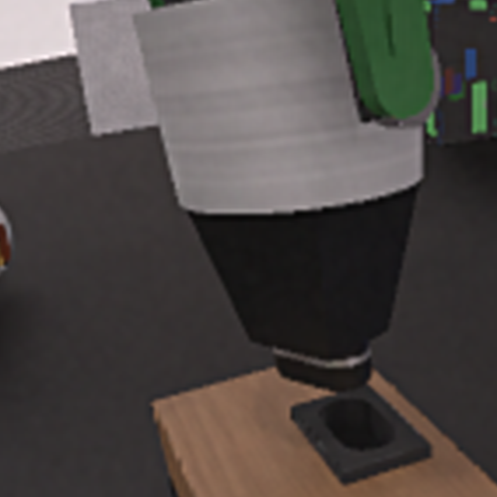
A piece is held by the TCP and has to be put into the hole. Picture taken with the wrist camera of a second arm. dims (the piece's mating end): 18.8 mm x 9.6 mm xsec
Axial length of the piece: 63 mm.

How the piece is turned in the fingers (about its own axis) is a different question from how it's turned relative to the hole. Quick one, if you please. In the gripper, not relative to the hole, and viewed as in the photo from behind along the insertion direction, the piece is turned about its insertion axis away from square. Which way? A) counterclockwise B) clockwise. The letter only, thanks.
A

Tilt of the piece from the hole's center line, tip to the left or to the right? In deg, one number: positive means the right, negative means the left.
0

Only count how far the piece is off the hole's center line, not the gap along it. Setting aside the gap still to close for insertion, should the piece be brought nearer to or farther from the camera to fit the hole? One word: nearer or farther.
nearer

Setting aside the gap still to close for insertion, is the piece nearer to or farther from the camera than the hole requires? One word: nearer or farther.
farther

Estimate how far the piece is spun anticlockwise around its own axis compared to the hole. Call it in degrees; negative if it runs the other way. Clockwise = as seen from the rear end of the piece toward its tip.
26

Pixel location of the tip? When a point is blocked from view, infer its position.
(324, 374)

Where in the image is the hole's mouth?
(356, 422)

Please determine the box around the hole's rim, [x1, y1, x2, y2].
[319, 398, 396, 450]

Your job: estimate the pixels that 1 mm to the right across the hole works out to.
5.8

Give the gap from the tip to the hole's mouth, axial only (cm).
0.87 cm

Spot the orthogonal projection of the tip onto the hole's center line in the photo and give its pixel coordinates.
(351, 377)

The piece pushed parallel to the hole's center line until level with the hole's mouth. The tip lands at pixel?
(330, 418)
